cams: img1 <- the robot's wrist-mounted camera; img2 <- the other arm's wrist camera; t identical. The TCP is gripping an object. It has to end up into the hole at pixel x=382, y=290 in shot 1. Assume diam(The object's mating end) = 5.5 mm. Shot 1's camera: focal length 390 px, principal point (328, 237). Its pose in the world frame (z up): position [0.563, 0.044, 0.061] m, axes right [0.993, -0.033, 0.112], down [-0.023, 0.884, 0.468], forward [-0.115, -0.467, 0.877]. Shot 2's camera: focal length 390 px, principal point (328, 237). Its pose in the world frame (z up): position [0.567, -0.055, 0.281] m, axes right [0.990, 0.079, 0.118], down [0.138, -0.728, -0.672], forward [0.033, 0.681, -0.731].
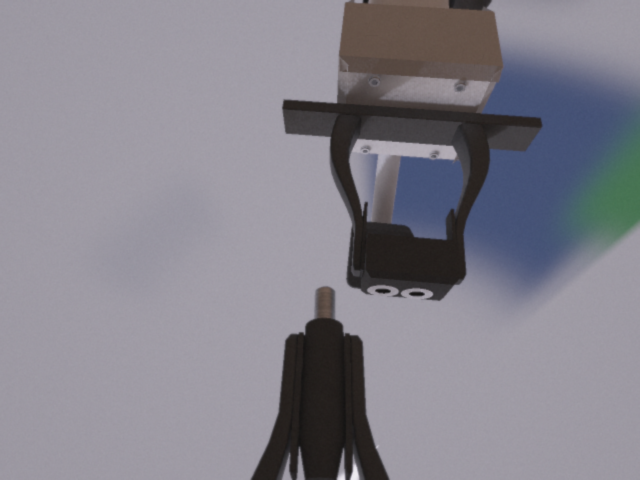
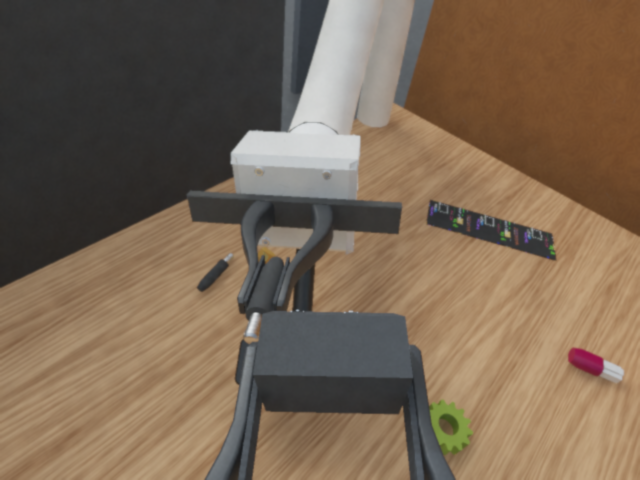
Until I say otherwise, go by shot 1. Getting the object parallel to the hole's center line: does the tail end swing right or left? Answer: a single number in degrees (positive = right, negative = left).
-5
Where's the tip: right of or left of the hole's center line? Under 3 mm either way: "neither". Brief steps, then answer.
Tip at (325, 289), hole at (382, 290)
Gap along the axis ≈ 14.7 mm
Pushed straight in, it lands at (330, 240)
Its miss has a component of 54.7 px left
Scale that way ≈ 3.09 px/mm
Offset = 54.7 / 3.09 = 17.7 mm
Answer: left
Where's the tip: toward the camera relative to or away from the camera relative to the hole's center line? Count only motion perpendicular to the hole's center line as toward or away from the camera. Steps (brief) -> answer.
Tip at (325, 289), hole at (382, 290)
Gap along the axis ≈ 14.7 mm
Pushed straight in, it lands at (330, 240)
Its miss has a component of 45.7 px toward the camera
Scale that way ≈ 1.2 px/mm
Offset = 45.7 / 1.2 = 38.1 mm
Answer: toward
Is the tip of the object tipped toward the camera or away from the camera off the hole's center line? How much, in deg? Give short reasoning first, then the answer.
If it were straight, the object would be seen about 71° from end-on
It's seen about 56° from end-on
Its tail end leans 71 - 56 = 15° toward the camera, so its tip points away from the camera
Answer: 15° away
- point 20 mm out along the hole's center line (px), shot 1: (381, 346)
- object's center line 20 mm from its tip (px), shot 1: (323, 362)
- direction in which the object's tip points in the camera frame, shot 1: [0.01, -0.75, 0.66]
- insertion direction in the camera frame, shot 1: [0.09, -0.89, 0.45]
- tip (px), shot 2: (250, 340)
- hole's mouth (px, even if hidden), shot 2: (299, 323)
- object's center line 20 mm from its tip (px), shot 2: (264, 299)
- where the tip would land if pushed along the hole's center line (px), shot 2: (242, 383)
